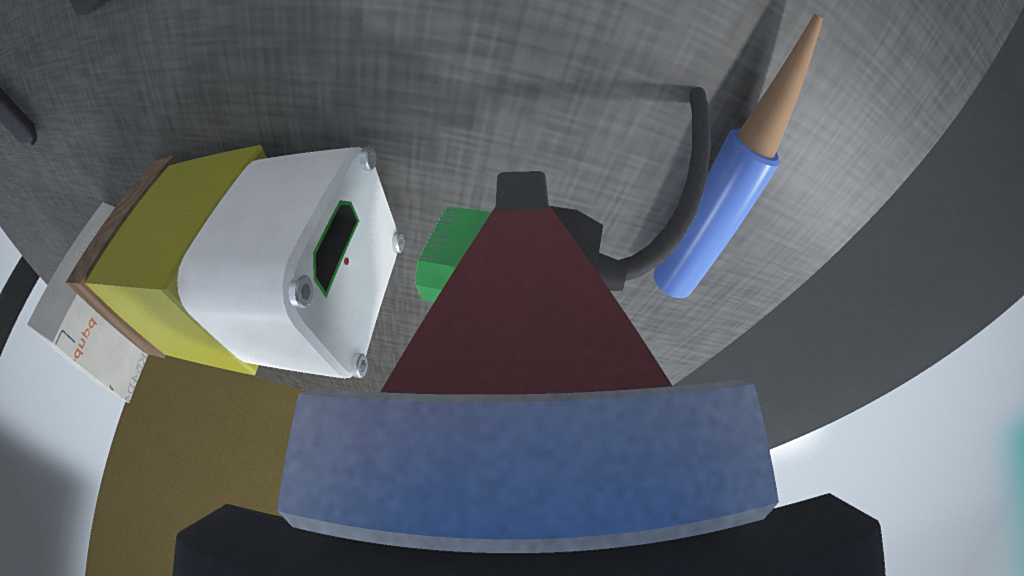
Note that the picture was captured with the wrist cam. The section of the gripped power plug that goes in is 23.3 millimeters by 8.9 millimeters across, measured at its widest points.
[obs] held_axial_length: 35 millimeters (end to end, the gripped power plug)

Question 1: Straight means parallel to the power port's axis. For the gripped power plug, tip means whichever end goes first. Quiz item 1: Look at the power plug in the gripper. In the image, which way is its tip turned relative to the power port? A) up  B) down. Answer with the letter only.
A
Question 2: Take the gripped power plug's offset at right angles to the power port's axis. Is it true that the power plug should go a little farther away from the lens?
Yes
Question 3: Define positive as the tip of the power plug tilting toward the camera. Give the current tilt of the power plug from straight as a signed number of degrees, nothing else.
-7.4
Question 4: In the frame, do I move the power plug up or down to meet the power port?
up
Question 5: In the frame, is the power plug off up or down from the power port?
down
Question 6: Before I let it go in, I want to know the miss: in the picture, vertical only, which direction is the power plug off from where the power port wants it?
Down
